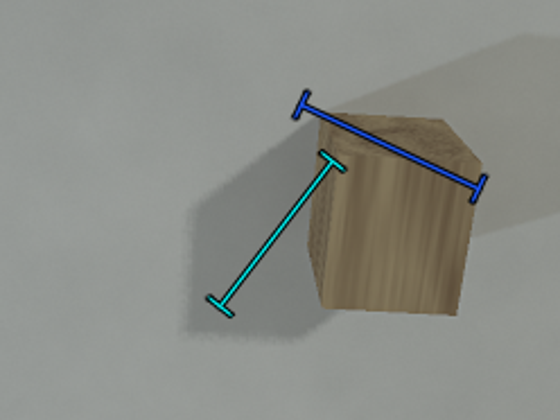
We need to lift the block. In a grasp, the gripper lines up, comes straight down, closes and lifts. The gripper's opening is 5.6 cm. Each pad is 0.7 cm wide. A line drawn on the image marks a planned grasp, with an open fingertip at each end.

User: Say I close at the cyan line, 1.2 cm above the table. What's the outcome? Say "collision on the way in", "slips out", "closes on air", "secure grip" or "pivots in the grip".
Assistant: collision on the way in
